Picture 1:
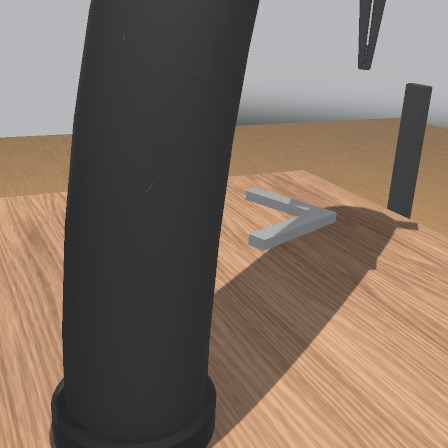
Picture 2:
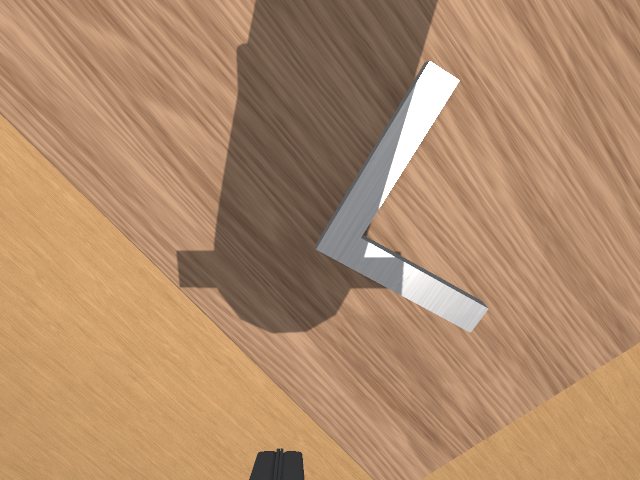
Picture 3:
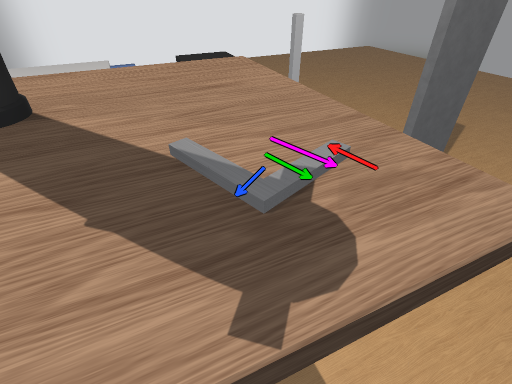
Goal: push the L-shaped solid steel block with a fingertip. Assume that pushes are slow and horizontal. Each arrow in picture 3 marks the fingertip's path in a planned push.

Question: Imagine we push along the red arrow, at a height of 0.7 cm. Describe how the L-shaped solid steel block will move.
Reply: It slides, and turns counterclockwise by about 15° (seen from above).

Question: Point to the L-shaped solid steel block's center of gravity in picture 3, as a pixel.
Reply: (259, 168)
